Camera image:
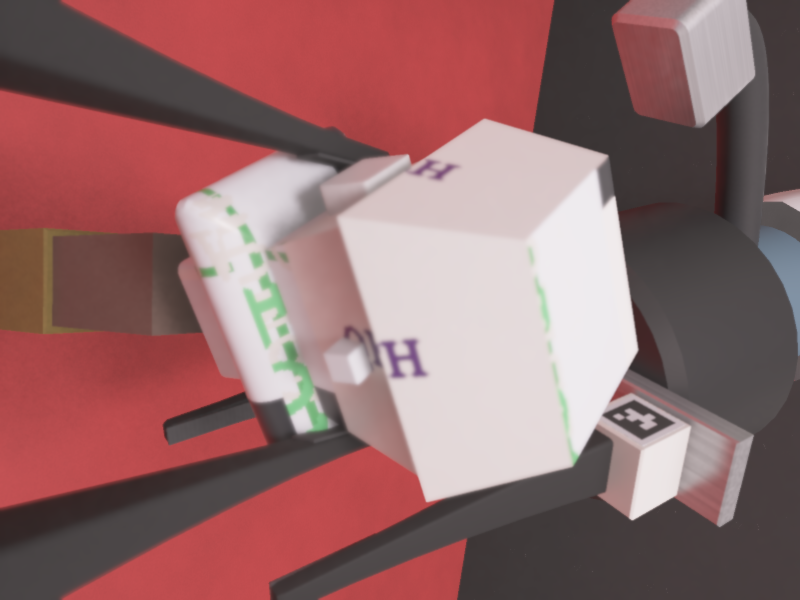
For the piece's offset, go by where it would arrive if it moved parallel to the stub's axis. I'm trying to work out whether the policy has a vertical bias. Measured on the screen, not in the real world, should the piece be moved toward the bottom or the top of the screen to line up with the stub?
Top
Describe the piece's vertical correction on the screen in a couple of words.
Move it up
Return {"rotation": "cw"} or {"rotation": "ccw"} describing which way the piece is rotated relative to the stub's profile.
{"rotation": "ccw"}
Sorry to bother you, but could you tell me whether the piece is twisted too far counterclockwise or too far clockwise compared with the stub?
Counterclockwise
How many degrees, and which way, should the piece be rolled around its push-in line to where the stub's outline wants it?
27° clockwise.
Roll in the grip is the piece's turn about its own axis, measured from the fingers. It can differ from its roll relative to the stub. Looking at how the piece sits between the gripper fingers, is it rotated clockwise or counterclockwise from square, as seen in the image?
Counterclockwise
